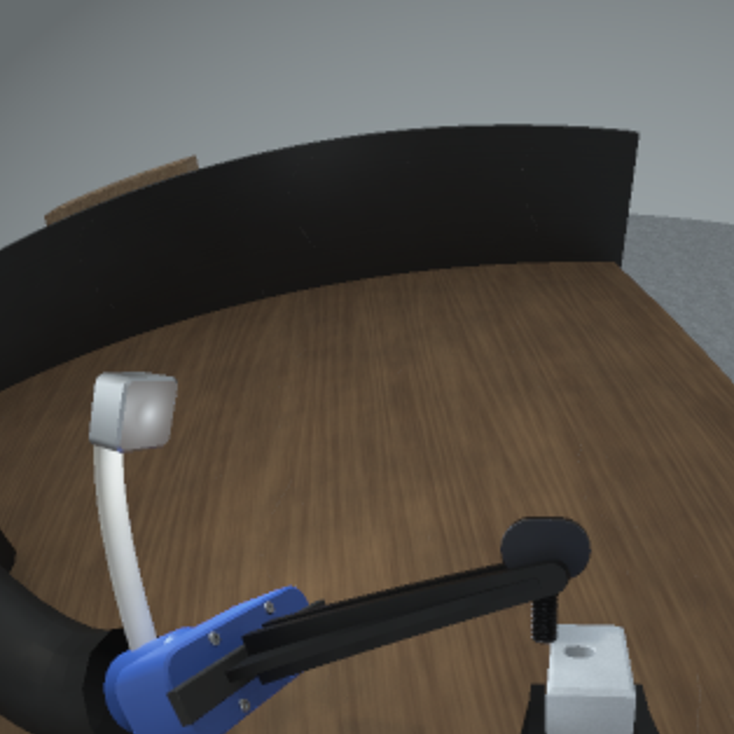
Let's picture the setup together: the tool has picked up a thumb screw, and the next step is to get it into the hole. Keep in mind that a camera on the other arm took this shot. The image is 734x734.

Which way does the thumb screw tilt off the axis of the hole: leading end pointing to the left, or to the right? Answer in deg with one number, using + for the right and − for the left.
0
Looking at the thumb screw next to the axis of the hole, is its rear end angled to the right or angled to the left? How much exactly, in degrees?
0°
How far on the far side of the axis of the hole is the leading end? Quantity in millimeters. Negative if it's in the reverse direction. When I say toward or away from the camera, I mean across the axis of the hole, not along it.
+7.5
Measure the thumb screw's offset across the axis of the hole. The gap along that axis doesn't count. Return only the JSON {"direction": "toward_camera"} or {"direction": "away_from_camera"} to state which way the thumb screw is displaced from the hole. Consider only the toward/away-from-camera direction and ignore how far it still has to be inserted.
{"direction": "away_from_camera"}
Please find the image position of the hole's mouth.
[579, 651]
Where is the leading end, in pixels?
[544, 639]
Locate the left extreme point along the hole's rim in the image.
[563, 650]
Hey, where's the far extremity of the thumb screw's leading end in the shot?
[544, 634]
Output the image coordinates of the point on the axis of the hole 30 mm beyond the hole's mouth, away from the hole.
[582, 551]
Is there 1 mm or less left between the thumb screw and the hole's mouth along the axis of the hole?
Yes
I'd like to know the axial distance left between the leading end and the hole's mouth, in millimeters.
0.2 mm
